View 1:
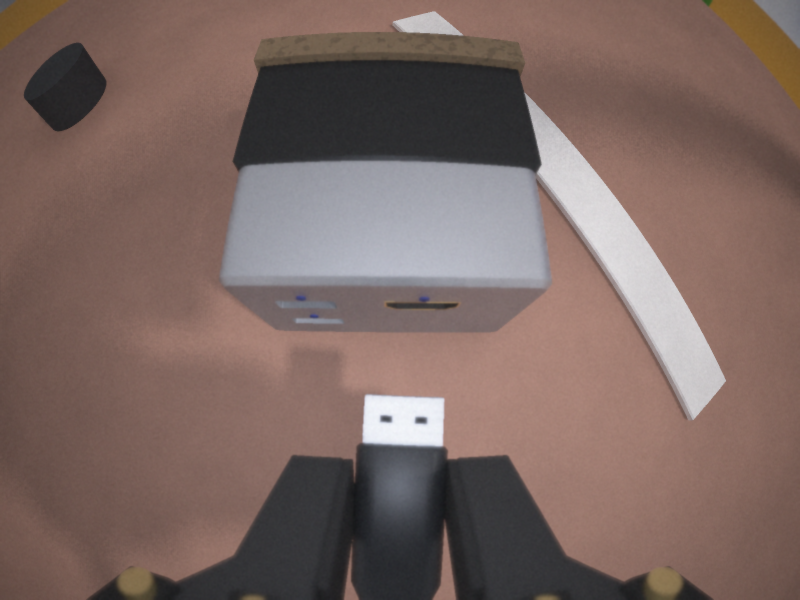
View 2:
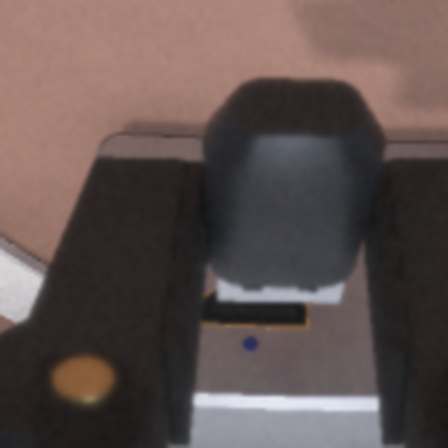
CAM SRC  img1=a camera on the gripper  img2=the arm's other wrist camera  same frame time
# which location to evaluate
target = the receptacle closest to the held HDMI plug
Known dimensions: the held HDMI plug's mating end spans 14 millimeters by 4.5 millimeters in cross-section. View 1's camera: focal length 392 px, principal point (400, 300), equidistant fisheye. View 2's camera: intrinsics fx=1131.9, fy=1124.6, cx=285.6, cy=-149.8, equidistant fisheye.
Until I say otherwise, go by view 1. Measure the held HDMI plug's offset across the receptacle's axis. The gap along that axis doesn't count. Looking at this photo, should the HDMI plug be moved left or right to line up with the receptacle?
It should be moved right.
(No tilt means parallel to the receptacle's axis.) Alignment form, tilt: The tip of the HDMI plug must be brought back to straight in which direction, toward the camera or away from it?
The tip must be brought back 2° toward the camera.
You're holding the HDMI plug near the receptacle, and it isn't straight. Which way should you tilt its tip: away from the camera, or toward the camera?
toward
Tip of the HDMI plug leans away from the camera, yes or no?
Yes
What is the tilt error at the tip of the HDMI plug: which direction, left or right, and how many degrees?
Right, 2°
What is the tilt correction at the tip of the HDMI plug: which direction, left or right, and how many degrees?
Left, 2°
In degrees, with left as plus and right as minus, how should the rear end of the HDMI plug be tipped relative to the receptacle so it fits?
-2°
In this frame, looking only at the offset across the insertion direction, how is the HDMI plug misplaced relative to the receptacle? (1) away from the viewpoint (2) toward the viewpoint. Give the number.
2
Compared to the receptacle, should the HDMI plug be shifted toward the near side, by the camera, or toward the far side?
Toward the far side, 4.8 mm.
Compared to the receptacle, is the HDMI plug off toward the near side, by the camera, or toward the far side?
Toward the near side, 4.8 mm.
